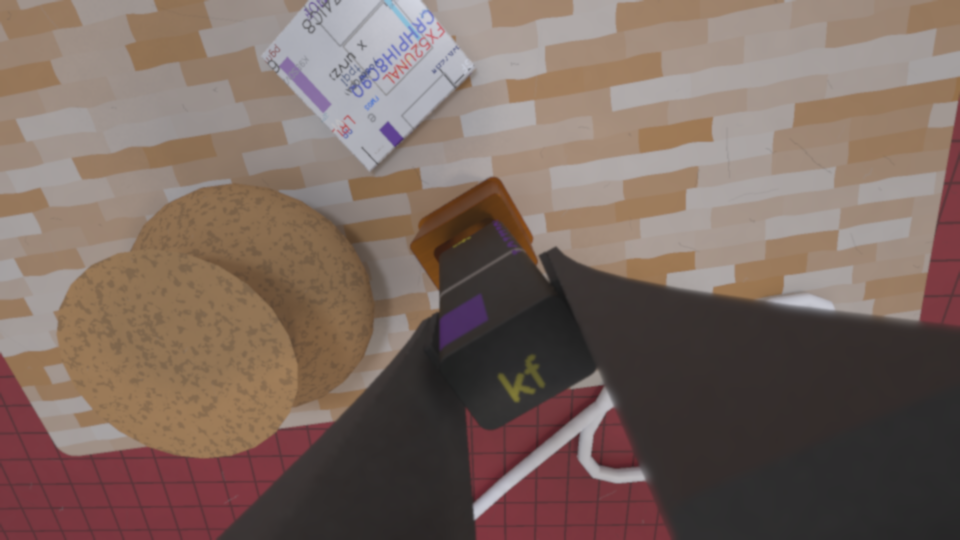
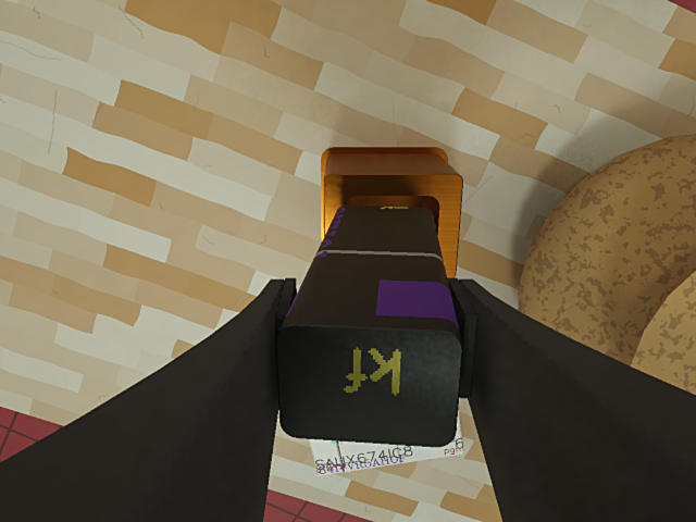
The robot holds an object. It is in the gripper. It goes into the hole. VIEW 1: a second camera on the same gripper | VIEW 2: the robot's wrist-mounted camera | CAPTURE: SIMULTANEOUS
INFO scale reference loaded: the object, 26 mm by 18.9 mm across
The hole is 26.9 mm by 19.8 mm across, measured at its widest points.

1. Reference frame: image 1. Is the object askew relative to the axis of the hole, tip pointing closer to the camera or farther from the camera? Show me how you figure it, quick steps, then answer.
Tip at [481, 259]
50 mm back along its center line: [501, 314]
If it were straight, that would be at [480, 320]
The difference has a component of 6.8 px closer to the camera
At about 3.79 px/mm, that's 6.8 / 3.79 = 1.8 mm
Its back end leans asin(1.8 / 50) = 2° that way, so its tip points farther from the camera
Answer: farther

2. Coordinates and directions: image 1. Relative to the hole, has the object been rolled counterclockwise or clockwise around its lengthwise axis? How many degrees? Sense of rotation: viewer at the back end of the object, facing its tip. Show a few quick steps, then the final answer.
Across its tip, its midline runs from [450, 278] to [513, 240]
Matched to the hole, that would run from [450, 278] to [513, 240]
So it's rolled about 0°
Answer: 0 degrees

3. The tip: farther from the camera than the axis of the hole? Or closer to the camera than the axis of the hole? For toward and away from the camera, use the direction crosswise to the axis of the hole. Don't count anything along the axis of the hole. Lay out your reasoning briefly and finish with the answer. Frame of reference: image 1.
Image 1: tip at [481, 259], hole at [474, 254]
Image 2: tip at [383, 240], hole at [391, 229]
Let g be the gap along the axis, d the offset away from image 1's camera, and s the offset to the right in image 1
s ≈ 2.8 mm
In image 1 it looks 1.4 mm out along the axis: 0.28 g + 0.96 d - 0.03 s = 1.4
In image 2 it looks 2.1 mm out along the axis: 0.3 g - 0.6 d - 0.75 s = 2.1
Solving: g = 10.8 mm, d = -1.6 mm
Answer: closer

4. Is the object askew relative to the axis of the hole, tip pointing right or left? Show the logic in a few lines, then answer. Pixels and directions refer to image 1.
Tip at [481, 259]
50 mm back along its center line: [501, 314]
If it were straight, that would be at [480, 320]
The difference has a component of 20.6 px right
At about 4.15 px/mm, that's 20.6 / 4.15 = 5.0 mm
Its back end leans asin(5.0 / 50) = 6° that way, so its tip points left
Answer: left

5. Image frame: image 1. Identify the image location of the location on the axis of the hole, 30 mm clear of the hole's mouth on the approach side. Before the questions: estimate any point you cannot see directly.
[472, 282]

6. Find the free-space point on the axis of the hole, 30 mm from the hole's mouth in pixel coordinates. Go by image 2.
[402, 265]

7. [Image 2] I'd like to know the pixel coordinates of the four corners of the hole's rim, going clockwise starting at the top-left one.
[345, 195], [440, 195], [436, 261], [345, 261]

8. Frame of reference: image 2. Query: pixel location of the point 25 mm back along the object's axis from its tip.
[379, 271]

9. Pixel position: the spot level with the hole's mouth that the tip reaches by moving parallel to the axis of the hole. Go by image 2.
[380, 228]

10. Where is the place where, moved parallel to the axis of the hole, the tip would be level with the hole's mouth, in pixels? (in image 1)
[481, 250]

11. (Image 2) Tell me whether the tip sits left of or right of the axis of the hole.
left

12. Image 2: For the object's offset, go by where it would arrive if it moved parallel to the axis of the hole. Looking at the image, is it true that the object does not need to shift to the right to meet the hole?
No

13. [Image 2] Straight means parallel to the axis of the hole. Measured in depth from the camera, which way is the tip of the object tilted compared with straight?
Away from the camera
